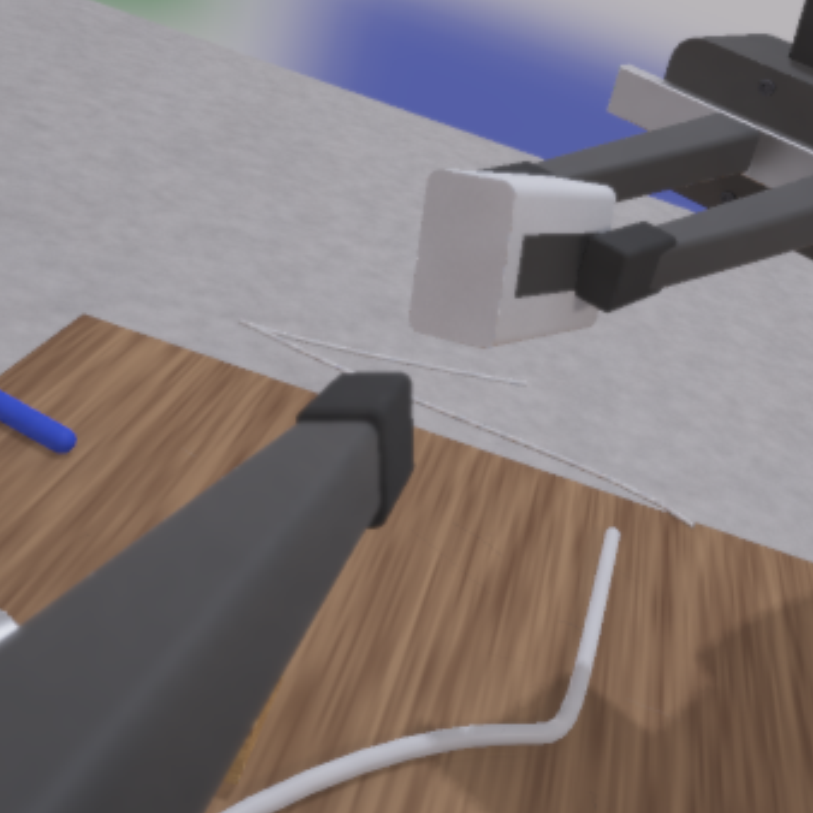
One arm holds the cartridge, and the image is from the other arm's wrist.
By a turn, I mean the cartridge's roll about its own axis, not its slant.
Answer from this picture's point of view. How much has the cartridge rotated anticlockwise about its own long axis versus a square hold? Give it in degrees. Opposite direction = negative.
15

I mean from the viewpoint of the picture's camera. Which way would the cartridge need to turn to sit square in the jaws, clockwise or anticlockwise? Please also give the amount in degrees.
15° clockwise
